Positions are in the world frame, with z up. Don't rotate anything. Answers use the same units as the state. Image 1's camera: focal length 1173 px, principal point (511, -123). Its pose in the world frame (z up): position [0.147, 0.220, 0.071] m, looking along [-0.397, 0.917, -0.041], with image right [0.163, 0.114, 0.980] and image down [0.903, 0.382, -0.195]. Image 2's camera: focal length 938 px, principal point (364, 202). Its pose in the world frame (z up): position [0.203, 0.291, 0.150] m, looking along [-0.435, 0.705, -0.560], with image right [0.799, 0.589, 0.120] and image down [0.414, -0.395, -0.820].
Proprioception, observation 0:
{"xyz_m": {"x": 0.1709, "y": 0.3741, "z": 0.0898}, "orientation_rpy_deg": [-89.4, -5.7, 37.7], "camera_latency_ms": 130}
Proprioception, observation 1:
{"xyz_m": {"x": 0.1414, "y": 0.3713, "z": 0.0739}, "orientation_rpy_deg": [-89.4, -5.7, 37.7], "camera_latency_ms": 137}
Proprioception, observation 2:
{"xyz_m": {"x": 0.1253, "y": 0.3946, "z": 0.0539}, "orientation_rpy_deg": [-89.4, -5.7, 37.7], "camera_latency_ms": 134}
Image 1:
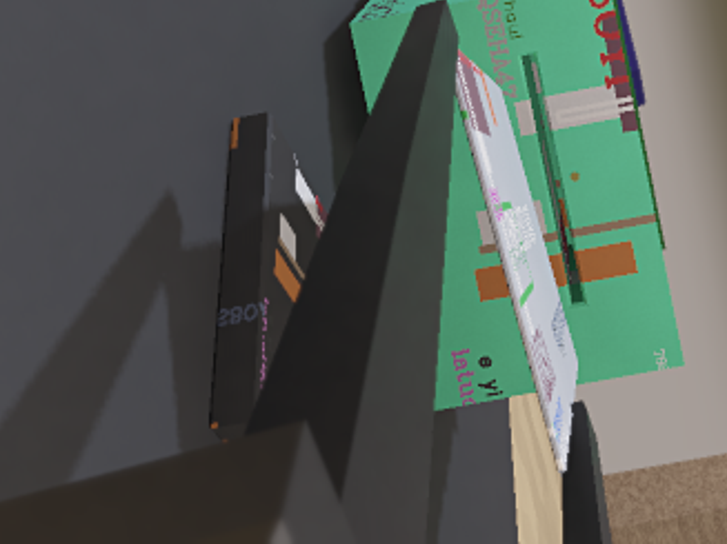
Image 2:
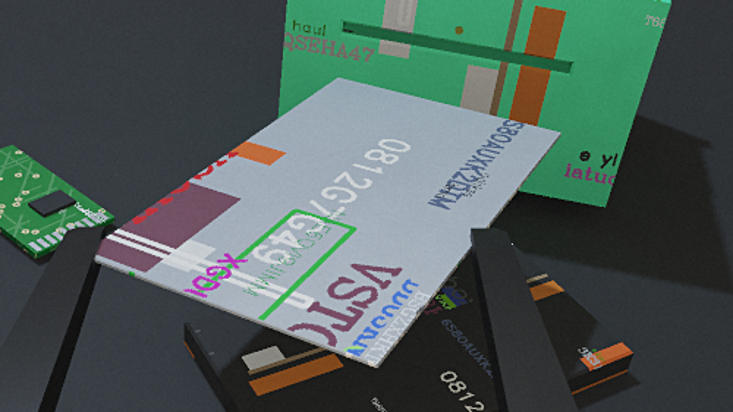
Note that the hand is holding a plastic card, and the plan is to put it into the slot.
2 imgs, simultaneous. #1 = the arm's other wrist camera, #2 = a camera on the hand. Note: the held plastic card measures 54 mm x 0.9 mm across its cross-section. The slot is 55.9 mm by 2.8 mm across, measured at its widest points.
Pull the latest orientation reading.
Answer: [-89.4, -5.7, 37.7]

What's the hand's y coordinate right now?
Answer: 0.3946 m

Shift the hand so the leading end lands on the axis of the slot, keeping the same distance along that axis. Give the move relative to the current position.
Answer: {"x": 0.0000, "y": 0.0000, "z": 0.0035}

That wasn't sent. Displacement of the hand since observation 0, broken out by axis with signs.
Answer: {"x": -0.0456, "y": 0.0205, "z": -0.0359}

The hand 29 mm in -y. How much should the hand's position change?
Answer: {"x": 0.0000, "y": -0.0290, "z": 0.0000}
